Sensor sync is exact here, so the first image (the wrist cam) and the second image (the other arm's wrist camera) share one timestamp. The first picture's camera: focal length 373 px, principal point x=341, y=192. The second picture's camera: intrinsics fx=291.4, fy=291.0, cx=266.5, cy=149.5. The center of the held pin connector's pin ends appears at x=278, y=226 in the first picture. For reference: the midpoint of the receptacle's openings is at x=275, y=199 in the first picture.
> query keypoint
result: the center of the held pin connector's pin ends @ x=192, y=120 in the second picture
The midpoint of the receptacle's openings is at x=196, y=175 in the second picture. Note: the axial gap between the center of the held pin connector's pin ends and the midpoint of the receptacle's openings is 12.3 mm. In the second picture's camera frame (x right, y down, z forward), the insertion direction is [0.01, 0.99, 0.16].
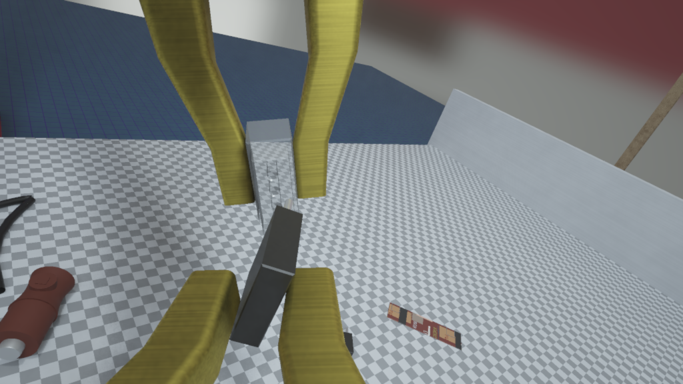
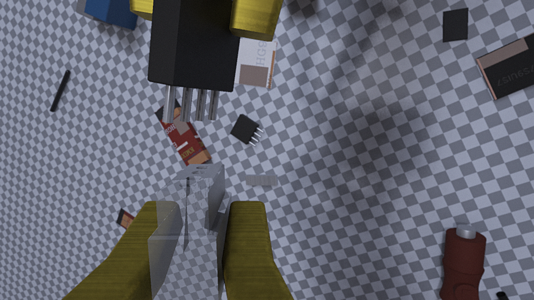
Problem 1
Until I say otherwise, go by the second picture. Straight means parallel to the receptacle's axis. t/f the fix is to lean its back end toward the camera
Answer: false
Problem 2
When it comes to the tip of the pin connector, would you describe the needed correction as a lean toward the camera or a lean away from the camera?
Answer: Toward
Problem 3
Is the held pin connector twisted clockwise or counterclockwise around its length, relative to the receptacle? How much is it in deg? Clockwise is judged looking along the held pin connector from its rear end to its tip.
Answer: 25 deg clockwise
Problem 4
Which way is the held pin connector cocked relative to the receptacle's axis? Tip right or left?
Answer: Left
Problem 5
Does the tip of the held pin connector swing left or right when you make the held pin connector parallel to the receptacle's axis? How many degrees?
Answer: 9 deg right
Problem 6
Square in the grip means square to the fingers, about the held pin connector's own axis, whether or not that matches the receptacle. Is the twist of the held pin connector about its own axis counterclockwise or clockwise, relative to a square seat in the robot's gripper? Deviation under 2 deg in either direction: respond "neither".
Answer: Clockwise
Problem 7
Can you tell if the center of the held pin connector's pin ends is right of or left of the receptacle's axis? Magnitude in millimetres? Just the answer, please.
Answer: 0.3 mm left
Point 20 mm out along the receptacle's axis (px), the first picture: x=278, y=246
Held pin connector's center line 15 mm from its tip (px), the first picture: x=269, y=267
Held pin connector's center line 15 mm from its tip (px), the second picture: x=199, y=50
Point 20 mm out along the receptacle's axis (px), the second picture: x=191, y=85
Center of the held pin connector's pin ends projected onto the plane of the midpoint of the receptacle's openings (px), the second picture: x=194, y=175
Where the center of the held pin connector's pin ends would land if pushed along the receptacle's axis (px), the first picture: x=276, y=199
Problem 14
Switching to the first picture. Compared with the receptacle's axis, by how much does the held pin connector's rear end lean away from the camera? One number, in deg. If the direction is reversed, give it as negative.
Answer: -2
